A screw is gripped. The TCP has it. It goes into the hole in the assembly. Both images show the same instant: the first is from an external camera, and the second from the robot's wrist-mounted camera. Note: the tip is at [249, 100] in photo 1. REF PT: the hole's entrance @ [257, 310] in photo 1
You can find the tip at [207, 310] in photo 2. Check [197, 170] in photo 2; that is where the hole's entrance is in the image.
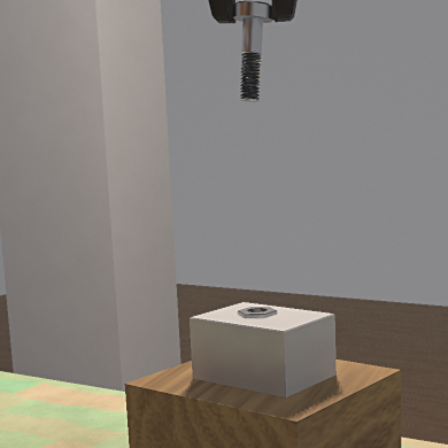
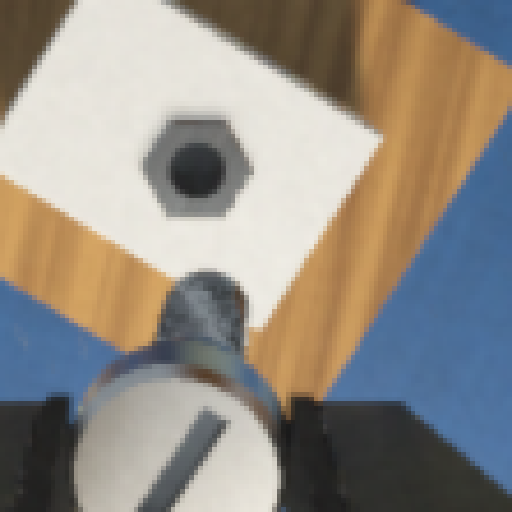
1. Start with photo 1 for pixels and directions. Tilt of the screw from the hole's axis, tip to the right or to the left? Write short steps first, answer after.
Tip at [249, 100]
30 mm back along its center line: [252, 21]
If it were straight, that would be at [246, 20]
The difference has a component of 6.7 px to the right
At about 2.62 px/mm, that's 6.7 / 2.62 = 2.6 mm
Its back end leans asin(2.6 / 30) = 5° that way, so its tip points to the left
=> left
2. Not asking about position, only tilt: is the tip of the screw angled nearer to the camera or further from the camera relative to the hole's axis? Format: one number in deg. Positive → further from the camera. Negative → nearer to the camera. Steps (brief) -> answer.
If it were straight, the screw would be seen about 91° from end-on
It's seen about 95° from end-on
Its back end leans 95 - 91 = 4° further from the camera, so its tip points nearer to the camera
=> -4
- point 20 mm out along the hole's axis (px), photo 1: [255, 261]
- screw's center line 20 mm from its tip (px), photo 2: [192, 389]
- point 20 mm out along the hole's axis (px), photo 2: [198, 192]
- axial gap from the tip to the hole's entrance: 82.7 mm
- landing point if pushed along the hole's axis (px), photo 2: [197, 178]
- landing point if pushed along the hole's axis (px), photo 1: [257, 309]
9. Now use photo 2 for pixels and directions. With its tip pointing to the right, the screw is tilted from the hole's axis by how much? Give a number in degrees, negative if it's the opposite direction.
+4
